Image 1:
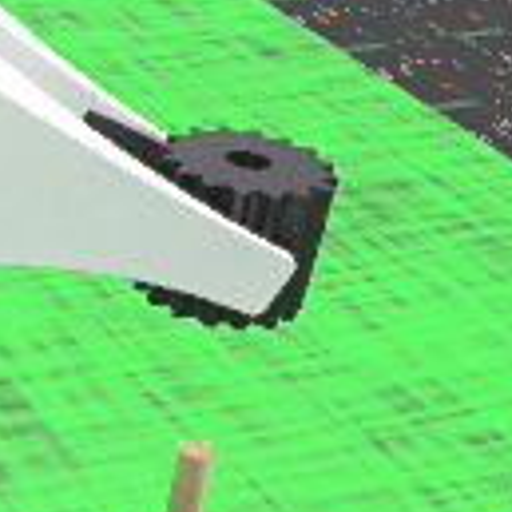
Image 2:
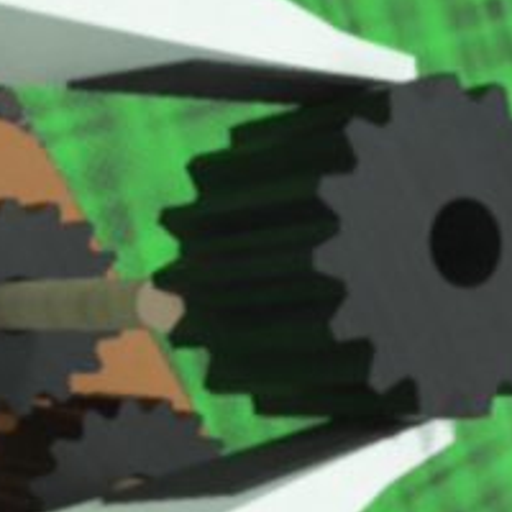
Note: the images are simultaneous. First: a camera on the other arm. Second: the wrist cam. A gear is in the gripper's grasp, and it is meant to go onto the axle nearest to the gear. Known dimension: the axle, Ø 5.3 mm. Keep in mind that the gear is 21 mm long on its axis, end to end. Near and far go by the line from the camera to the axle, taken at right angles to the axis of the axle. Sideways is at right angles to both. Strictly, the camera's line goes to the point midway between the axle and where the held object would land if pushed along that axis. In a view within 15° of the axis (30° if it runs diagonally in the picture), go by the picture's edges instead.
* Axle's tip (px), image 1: [195, 448]
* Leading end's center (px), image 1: [215, 290]
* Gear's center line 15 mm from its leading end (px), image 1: [238, 198]
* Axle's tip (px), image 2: [164, 302]
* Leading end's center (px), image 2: [300, 263]
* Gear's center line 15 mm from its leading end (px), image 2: [414, 249]
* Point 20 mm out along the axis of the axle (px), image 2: [270, 300]
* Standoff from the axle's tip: 27 mm
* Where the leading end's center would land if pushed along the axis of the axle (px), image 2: [152, 271]
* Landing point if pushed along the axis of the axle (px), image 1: [184, 437]
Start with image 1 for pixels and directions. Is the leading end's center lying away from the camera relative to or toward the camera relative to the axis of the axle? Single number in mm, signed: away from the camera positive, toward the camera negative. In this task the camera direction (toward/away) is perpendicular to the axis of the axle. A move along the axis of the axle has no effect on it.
2
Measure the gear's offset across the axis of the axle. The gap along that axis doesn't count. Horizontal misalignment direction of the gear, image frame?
left
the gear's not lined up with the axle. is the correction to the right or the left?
to the right
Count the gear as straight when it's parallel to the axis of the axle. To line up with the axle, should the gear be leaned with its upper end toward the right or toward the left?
Its upper end should be leaned toward the left.
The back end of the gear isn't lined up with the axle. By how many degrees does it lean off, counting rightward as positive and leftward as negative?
+2°
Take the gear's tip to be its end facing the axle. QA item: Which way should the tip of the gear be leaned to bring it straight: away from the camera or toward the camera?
The tip should be leaned 3° away from the camera.
